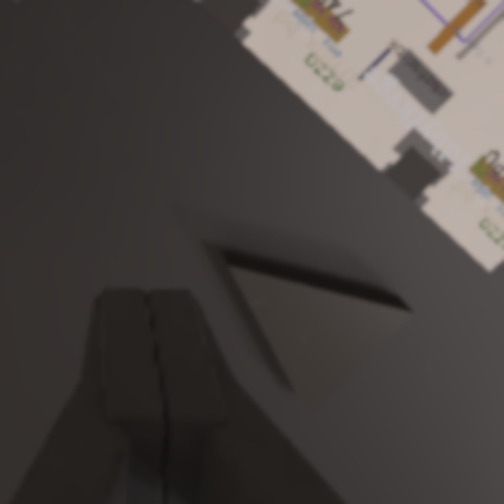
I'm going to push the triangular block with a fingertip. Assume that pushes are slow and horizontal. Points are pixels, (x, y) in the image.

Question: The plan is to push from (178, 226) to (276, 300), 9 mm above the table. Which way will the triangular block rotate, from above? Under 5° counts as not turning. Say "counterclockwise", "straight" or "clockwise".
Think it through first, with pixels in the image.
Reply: In the image, it goes mostly right.
The center of mass is at (312, 324).
The push's line passes through the center of mass.
Pushing right, through the center of mass, slides it with almost no turn.
Answer: straight
